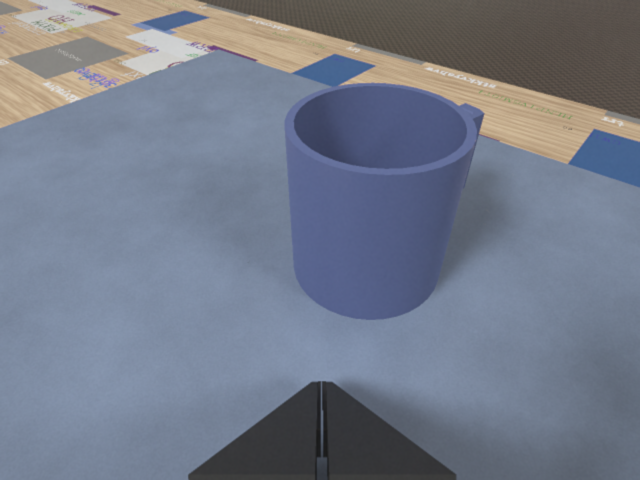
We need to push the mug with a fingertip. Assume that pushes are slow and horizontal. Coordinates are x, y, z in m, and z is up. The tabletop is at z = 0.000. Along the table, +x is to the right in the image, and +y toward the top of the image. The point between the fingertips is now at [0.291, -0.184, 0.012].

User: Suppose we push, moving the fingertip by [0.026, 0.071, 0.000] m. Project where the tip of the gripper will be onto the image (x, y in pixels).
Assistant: [375, 251]

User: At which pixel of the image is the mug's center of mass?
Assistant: [380, 205]

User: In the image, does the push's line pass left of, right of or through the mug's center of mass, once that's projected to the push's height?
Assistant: Through it

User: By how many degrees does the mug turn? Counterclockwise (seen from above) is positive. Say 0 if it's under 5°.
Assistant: 0

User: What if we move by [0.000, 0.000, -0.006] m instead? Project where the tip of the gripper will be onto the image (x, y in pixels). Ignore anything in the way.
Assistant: [321, 400]

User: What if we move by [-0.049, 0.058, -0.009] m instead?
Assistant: [216, 285]
